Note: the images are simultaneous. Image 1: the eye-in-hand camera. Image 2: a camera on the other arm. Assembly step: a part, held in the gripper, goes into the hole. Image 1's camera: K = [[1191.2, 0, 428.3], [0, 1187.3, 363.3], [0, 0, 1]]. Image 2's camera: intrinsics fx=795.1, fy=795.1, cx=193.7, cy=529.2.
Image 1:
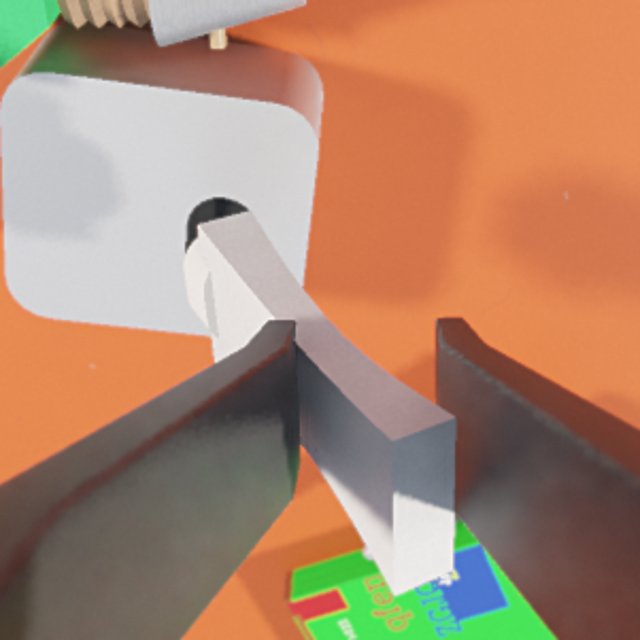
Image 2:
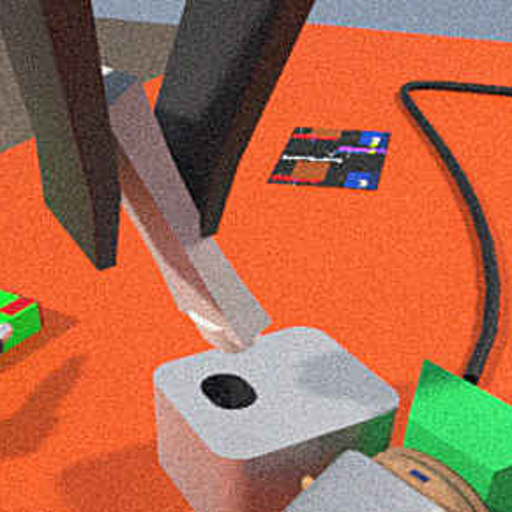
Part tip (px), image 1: [217, 272]
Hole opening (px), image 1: [221, 241]
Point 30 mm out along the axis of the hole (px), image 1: [202, 325]
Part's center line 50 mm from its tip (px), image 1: [357, 433]
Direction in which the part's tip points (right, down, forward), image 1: [-0.51, -0.51, 0.69]
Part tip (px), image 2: [233, 331]
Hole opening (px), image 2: [228, 391]
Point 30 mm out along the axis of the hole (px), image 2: [228, 286]
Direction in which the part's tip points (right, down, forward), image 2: [0.44, 0.47, 0.77]
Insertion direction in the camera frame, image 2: [0.03, 0.72, 0.69]
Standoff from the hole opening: 20.5 mm
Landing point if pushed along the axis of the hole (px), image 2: [233, 401]
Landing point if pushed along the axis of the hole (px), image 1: [229, 218]
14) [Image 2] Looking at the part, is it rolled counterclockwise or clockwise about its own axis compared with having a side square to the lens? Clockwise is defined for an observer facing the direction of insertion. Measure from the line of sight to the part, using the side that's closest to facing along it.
Counterclockwise
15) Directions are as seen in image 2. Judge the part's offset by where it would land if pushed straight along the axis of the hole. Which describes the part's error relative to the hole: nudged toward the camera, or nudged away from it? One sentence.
It's nudged toward the camera.
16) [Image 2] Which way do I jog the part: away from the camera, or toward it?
away
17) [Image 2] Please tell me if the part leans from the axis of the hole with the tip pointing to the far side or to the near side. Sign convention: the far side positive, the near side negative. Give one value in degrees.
16.0
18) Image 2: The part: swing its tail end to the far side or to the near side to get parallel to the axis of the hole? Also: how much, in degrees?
Far side, 16.0°
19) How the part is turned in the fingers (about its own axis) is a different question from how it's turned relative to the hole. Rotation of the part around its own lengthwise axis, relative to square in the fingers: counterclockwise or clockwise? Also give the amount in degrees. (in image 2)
Counterclockwise, 0.5°
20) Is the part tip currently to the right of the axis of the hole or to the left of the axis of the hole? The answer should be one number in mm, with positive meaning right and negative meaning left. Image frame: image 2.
1.3
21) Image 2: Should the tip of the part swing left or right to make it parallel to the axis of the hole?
Left
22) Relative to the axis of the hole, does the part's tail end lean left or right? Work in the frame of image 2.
Left
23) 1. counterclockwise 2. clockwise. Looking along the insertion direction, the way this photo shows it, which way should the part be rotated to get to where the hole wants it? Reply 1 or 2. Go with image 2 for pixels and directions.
2
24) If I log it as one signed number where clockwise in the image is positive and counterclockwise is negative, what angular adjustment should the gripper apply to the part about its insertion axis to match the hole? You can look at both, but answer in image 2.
9.9°
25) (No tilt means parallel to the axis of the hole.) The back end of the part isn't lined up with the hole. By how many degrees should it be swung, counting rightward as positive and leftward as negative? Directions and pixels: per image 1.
-28.0°
